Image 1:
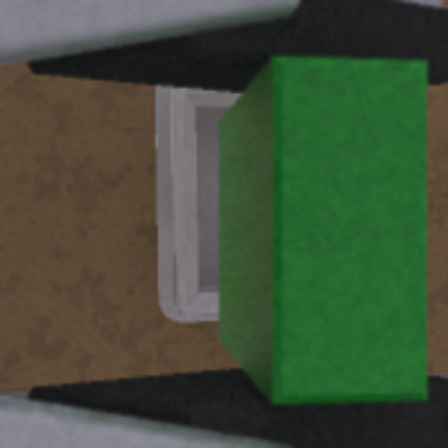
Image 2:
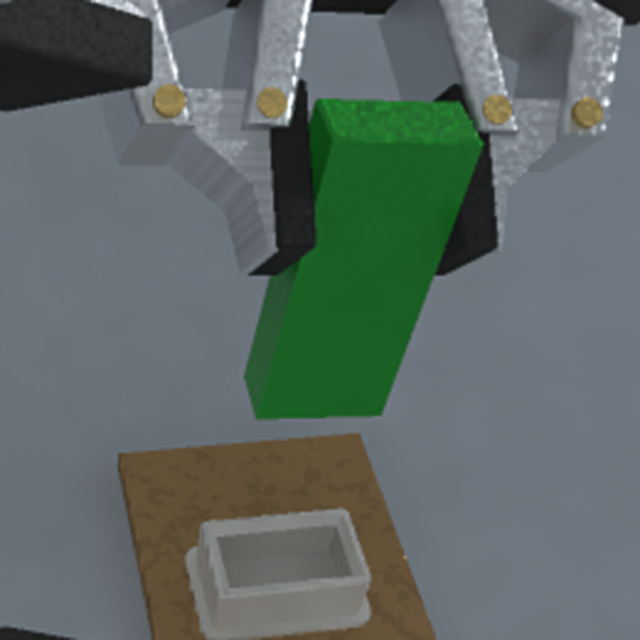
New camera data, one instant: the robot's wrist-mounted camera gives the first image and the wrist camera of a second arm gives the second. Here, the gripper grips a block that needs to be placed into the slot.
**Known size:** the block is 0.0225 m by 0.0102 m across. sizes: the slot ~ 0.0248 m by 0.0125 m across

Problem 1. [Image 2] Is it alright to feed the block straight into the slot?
No. Swing the block's back end 3.2° to the left, pivoting on its tip. Shift the block 2 mm to the right. Then push it straight in.

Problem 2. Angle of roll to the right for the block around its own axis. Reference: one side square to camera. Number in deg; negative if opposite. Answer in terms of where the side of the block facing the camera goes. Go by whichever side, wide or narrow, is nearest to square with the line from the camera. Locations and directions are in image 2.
26.2
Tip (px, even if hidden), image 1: (268, 230)
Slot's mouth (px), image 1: (246, 199)
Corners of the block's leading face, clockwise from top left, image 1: (224, 126), (312, 128), (312, 332), (224, 334)
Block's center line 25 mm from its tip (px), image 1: (295, 230)
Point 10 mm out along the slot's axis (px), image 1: (252, 203)
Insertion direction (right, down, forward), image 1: [-0.23, -0.06, 0.97]
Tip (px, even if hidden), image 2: (311, 398)
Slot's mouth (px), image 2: (285, 550)
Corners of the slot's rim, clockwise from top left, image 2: (217, 531), (337, 519), (354, 570), (230, 583)
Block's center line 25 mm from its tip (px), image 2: (345, 291)
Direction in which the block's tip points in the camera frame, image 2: [-0.14, 0.70, 0.70]
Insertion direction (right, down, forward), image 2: [-0.08, 0.70, 0.71]
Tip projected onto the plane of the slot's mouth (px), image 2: (277, 546)
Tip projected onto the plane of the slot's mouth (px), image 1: (237, 210)
